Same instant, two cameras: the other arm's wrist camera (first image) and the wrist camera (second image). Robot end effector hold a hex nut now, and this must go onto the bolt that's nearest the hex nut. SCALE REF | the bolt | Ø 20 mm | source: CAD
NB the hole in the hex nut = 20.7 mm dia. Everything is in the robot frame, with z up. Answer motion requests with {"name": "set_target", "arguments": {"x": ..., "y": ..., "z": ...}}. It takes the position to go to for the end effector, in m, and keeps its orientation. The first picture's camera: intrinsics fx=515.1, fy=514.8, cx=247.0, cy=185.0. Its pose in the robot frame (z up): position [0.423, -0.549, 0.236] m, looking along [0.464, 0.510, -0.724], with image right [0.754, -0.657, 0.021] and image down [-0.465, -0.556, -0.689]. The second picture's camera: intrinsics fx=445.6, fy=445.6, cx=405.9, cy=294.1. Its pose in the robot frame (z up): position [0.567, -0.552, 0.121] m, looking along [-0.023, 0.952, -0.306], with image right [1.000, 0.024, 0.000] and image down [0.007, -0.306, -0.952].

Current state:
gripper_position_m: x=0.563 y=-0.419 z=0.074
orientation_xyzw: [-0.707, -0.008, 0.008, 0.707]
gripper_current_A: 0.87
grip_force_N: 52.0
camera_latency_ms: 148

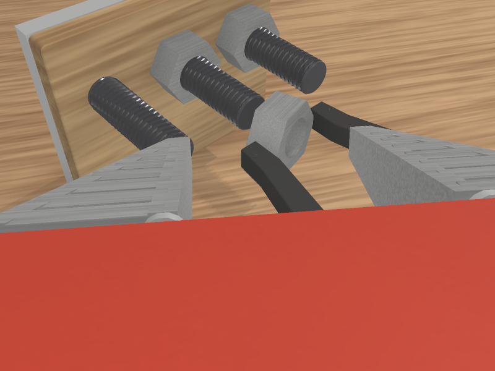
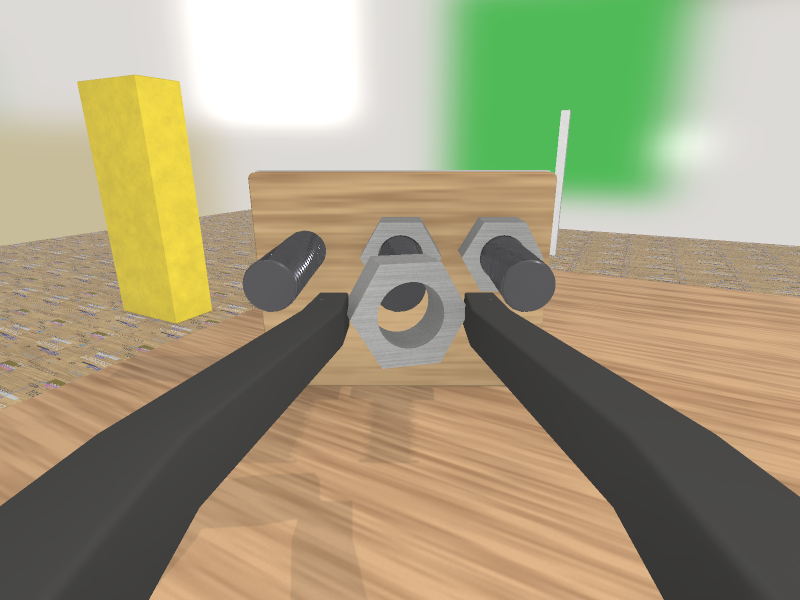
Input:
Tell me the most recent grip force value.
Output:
52.0 N

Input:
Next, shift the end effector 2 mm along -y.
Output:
{"name": "set_target", "arguments": {"x": 0.563, "y": -0.421, "z": 0.074}}
